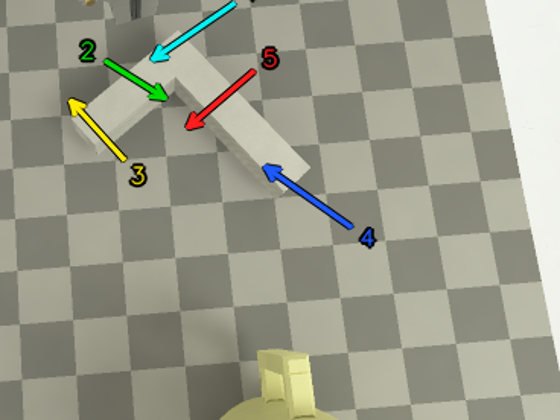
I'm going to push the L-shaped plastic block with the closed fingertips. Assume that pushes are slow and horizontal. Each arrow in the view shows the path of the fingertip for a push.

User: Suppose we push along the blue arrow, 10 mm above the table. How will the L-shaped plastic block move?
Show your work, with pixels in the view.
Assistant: The push goes from (350, 226) to (266, 167).
In the view, it goes mostly left.
The center of mass is at (190, 111).
The push's line passes through the center of mass.
Pushing left, through the center of mass, slides it with almost no turn.
Answer: It slides along with almost no turn.
